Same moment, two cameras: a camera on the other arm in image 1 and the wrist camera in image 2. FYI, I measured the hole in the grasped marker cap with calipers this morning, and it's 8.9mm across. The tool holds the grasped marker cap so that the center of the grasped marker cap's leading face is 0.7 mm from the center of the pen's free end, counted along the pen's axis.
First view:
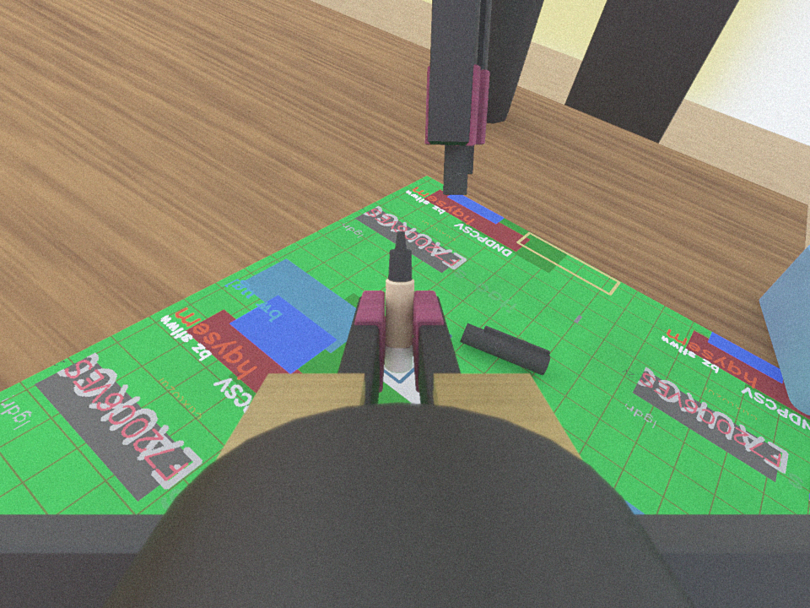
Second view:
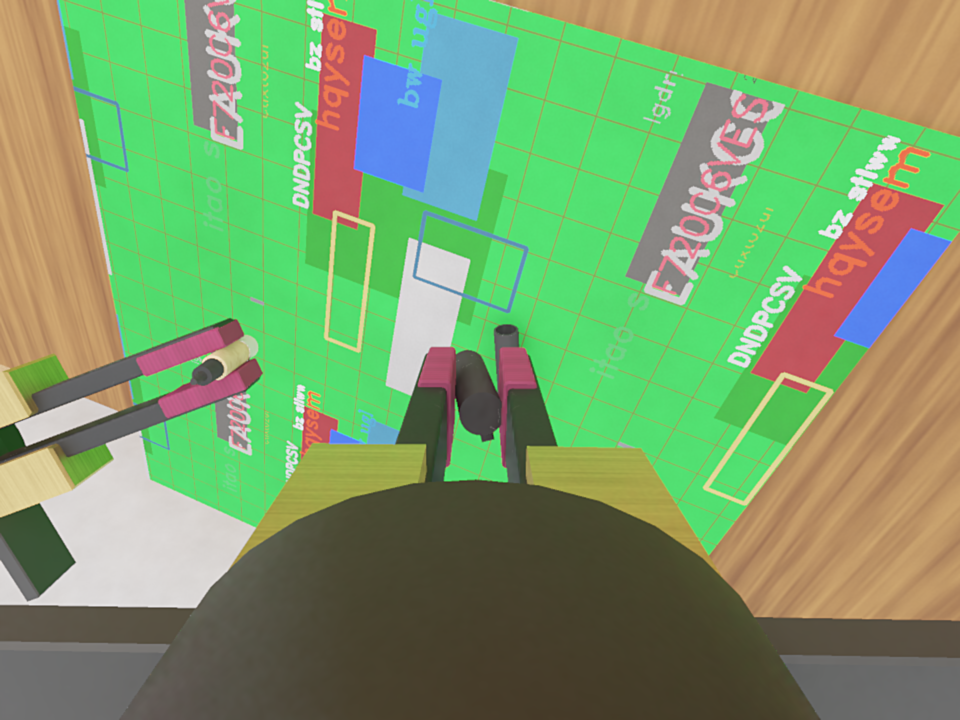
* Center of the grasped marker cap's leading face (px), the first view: [454, 194]
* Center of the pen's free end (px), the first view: [401, 231]
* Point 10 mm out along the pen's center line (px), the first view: [401, 198]
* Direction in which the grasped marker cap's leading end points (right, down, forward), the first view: [-0.02, 0.97, 0.24]
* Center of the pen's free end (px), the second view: [193, 381]
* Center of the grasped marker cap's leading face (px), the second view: [467, 366]
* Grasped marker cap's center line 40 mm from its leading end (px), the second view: [479, 405]
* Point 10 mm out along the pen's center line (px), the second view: [178, 391]
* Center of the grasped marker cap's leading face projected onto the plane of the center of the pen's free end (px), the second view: [467, 365]
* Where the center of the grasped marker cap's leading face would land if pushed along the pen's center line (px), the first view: [454, 196]
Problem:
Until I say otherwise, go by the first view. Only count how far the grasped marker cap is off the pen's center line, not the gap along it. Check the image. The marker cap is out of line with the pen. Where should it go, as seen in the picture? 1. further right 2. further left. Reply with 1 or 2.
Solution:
2
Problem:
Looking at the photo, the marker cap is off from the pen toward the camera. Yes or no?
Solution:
No
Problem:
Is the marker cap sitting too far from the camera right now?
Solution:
Yes
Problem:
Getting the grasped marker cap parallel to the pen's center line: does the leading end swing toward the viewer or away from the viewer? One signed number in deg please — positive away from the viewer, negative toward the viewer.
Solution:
6
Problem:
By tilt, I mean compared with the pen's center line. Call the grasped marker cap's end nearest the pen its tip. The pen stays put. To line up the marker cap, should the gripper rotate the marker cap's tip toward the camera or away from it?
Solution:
Rotate the tip 6° away from the camera.
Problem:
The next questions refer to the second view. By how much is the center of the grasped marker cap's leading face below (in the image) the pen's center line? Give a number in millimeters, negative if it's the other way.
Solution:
-5.7
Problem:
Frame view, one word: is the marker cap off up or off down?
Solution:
up
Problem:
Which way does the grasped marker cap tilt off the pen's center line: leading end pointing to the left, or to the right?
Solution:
Left
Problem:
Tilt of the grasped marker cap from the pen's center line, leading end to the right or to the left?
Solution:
Left
